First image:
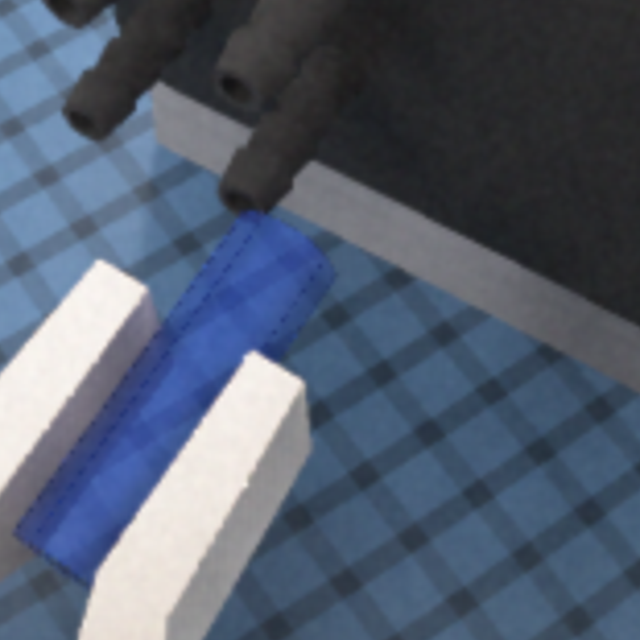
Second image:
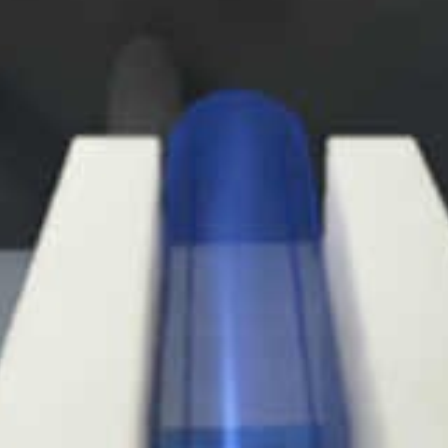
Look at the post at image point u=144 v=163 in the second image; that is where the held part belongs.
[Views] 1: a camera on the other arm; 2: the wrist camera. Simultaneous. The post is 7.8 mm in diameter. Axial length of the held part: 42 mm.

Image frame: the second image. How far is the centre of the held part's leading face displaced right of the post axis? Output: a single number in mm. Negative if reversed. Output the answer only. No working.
8.4
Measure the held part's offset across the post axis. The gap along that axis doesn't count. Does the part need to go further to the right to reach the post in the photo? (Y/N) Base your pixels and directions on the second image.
N
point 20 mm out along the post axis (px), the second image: (140, 294)
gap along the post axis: 3.3 mm
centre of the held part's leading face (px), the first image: (289, 245)
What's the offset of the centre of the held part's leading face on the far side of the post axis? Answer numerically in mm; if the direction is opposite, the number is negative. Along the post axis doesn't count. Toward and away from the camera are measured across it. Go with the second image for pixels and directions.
-2.4
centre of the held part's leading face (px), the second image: (237, 149)
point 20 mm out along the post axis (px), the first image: (140, 340)
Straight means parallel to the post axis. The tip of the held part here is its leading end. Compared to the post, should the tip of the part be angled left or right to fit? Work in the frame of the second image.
Left.
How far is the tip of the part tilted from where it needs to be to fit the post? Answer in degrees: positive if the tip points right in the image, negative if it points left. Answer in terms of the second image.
+3°
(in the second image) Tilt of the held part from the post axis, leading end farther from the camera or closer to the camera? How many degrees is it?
closer, 7°
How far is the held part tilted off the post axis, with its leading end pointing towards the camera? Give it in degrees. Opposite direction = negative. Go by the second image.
7
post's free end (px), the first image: (239, 203)
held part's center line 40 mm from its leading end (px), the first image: (72, 551)
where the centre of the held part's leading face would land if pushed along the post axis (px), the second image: (234, 132)
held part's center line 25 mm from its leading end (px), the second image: (247, 368)
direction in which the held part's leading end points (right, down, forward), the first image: [0.56, -0.78, 0.28]
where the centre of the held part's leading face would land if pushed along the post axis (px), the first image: (304, 223)
